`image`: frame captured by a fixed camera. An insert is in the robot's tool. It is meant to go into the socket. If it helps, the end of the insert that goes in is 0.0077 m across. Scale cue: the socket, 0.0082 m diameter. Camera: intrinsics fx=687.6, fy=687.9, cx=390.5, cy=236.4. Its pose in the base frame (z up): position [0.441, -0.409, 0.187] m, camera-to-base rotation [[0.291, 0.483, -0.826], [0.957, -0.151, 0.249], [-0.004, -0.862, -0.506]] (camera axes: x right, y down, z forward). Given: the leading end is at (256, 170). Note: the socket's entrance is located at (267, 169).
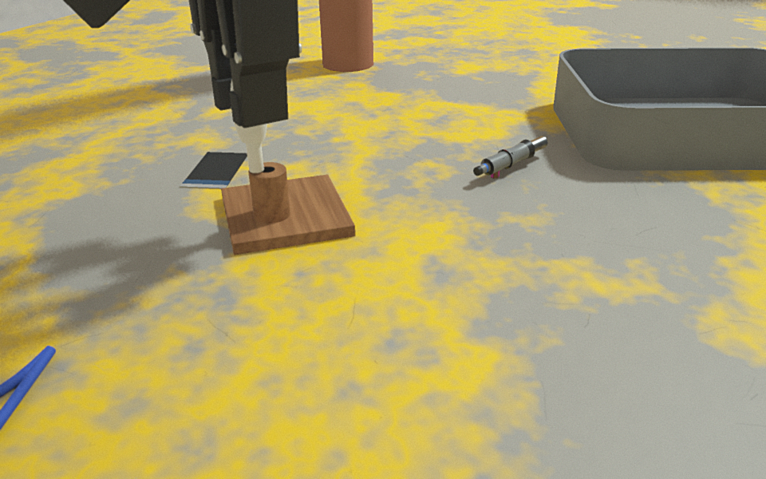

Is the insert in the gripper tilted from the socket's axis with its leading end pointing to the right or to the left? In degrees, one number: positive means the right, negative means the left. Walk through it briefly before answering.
Leading end at (256, 170)
20 mm back along its center line: (252, 134)
If it were straight, that would be at (252, 134)
The difference has a component of 0.3 px to the left
At about 2.0 px/mm, that's 0.3 / 2.0 = 0.2 mm
Its back end leans asin(0.2 / 20) = 1° that way, so its leading end points to the right
Final answer: 1

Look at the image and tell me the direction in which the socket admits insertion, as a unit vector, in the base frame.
[0.00, 0.00, -1.00]

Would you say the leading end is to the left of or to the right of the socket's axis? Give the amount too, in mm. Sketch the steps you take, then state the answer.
Leading end at (256, 170), socket at (267, 169)
Gap along the axis ≈ 1.3 mm
Pushed straight in, it lands at (256, 172)
Its miss has a component of 10.7 px to the left
Scale that way ≈ 1.93 px/mm
Offset = 10.7 / 1.93 = 5.5 mm
Final answer: left, 5.5 mm

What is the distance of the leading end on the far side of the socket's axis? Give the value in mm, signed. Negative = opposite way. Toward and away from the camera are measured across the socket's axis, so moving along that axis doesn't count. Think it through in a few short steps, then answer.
Leading end at (256, 170), socket at (267, 169)
Gap along the axis ≈ 1.3 mm
Pushed straight in, it lands at (256, 172)
Its miss has a component of 1.8 px nearer to the camera
Scale that way ≈ 0.79 px/mm
Offset = 1.8 / 0.79 = 2.3 mm
Final answer: -2.3

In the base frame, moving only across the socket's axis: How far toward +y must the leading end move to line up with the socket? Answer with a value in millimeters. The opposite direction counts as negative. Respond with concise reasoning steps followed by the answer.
Move to the right ≈ 5.5 mm, along [0.09, 1.00, 0.00]
Move further from the camera ≈ 2.2 mm, along [-1.00, 0.09, 0.00]
y: 5.5 × 1.0 + 2.2 × 0.09 = 5.7 mm
Final answer: 5.7

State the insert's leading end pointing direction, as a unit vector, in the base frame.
[0.00, 0.01, -1.00]

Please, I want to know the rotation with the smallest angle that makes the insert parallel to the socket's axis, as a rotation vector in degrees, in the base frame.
[0, 0, 0]
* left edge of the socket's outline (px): (259, 170)
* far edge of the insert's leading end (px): (256, 167)
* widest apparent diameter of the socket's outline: 16 px
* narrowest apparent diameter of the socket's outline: 6 px
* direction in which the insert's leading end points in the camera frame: [0.01, 0.86, 0.51]
